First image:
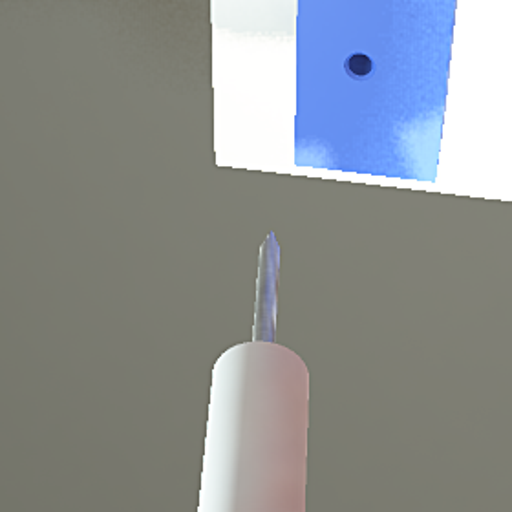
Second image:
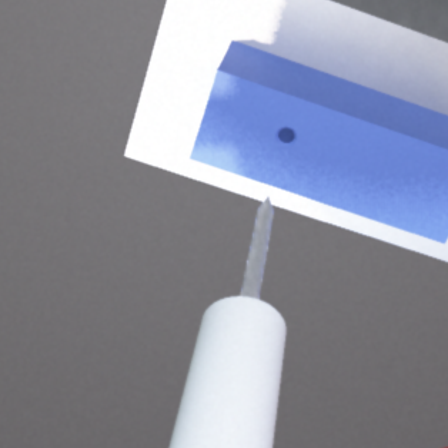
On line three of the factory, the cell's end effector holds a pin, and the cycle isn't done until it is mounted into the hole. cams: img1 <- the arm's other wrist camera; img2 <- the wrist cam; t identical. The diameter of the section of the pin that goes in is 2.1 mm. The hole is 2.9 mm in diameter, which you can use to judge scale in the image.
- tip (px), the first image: (271, 232)
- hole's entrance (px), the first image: (359, 66)
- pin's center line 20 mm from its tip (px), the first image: (262, 359)
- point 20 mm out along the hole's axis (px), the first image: (338, 161)
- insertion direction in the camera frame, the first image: [0.06, -0.70, 0.71]
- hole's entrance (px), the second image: (286, 136)
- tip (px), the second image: (268, 196)
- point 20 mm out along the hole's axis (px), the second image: (277, 193)
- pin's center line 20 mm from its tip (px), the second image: (247, 309)
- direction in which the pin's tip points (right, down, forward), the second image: [0.06, -0.51, 0.86]
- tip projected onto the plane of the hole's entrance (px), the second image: (285, 106)
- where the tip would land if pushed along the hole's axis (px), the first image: (313, 76)
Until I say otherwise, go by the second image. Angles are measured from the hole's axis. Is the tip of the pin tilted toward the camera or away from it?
toward
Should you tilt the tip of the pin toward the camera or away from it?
away
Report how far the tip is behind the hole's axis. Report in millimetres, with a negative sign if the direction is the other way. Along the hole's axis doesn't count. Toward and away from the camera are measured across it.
-5.7
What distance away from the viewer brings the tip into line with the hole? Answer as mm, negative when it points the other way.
5.7
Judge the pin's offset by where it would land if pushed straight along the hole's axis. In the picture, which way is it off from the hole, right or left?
left
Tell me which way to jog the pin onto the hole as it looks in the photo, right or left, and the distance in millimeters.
Right, 1.1 millimeters
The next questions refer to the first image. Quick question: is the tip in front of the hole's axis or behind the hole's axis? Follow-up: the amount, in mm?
3.0 mm behind
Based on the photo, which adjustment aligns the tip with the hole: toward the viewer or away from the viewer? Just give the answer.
toward
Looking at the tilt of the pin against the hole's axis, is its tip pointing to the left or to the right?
left
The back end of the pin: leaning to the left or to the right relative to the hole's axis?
right
